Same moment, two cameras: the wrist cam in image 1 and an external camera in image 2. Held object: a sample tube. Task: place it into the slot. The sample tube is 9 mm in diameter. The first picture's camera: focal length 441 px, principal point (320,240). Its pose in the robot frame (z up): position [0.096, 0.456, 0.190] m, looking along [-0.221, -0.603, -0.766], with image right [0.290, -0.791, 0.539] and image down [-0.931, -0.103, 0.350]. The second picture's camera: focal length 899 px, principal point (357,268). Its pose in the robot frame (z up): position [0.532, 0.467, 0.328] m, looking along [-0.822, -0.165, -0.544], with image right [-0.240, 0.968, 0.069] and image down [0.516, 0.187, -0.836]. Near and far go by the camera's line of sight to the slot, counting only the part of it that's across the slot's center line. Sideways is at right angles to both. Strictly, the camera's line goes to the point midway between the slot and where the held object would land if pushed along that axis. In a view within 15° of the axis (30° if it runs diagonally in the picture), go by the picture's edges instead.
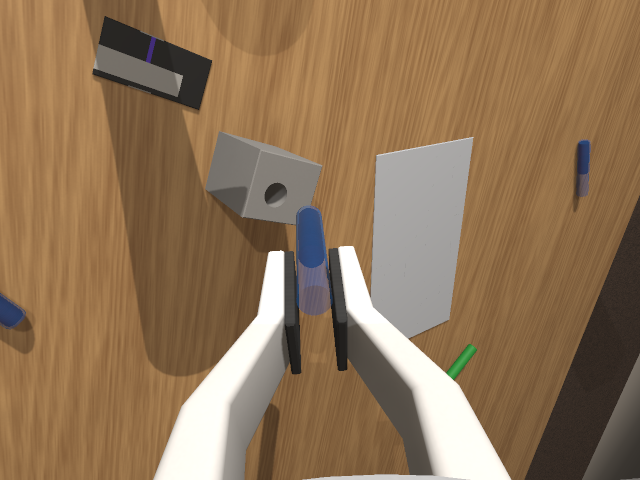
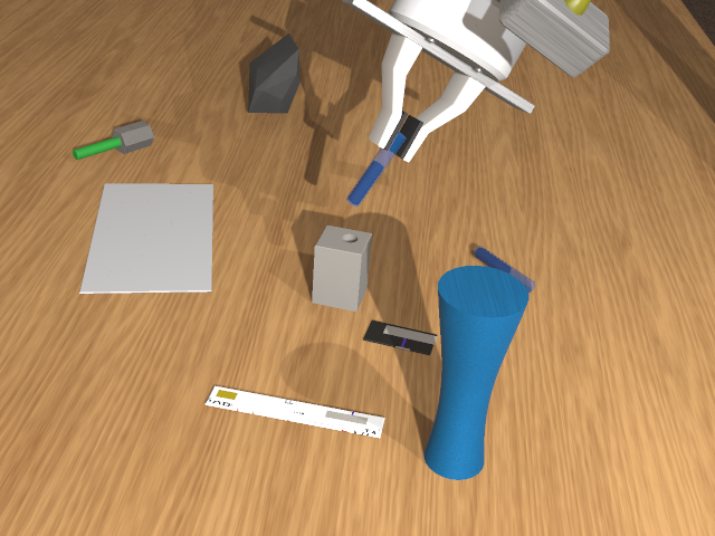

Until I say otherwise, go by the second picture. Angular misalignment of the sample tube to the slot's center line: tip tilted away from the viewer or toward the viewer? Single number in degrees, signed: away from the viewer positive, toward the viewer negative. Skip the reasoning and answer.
-8
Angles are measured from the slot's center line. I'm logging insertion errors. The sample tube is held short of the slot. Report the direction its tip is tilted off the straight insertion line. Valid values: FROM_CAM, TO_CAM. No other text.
TO_CAM
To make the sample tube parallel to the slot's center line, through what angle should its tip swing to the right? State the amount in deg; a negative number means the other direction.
29
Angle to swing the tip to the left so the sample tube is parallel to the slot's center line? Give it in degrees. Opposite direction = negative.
-29
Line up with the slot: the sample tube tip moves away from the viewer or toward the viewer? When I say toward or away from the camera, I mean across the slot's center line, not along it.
toward
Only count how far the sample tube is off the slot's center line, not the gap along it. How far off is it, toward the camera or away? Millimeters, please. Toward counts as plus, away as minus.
-0.6 mm
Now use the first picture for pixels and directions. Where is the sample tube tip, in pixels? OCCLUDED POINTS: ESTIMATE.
(308,216)
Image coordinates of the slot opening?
(275,195)
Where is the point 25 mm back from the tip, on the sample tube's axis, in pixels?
(311,250)
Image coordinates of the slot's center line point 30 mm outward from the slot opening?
(316,219)
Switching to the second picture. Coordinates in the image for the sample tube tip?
(352,202)
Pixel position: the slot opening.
(349,238)
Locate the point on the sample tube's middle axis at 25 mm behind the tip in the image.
(375,169)
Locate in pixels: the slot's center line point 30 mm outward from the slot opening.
(352,195)
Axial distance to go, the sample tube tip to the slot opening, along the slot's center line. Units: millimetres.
24.7 mm
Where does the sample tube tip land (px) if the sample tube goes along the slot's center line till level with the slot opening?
(349,237)
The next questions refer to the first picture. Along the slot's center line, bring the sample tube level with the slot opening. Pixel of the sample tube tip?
(276,196)
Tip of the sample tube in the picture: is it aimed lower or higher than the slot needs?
higher
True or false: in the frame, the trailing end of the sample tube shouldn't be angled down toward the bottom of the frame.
True
